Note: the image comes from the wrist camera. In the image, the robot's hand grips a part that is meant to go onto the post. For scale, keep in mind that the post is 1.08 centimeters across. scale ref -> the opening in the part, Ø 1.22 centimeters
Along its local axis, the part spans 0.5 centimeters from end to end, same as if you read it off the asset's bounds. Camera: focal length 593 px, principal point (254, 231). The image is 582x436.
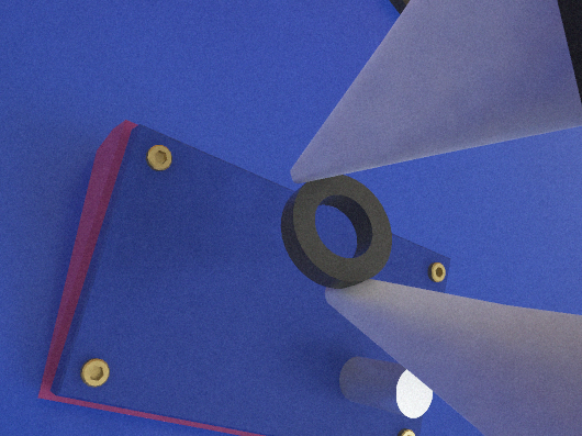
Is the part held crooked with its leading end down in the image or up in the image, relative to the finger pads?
down

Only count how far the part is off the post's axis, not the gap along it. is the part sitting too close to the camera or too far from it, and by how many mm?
too close to the camera, 29.4 mm

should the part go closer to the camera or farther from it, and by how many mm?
farther from the camera, 29.4 mm

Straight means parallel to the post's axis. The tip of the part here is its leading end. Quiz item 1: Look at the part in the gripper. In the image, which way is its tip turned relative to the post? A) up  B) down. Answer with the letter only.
B

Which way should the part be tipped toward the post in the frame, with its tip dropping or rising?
rising

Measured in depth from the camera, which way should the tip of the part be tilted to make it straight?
Toward the camera

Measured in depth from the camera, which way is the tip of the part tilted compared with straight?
Away from the camera

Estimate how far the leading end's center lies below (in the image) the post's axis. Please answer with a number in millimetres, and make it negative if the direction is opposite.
-29.5

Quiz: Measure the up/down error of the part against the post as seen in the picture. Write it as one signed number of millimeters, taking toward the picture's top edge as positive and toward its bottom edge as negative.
+29.5 mm
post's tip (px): (414, 392)
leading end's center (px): (329, 235)
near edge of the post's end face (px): (396, 391)
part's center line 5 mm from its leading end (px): (344, 226)
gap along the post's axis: 5.3 mm
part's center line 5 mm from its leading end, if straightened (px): (346, 233)
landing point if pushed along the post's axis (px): (312, 236)
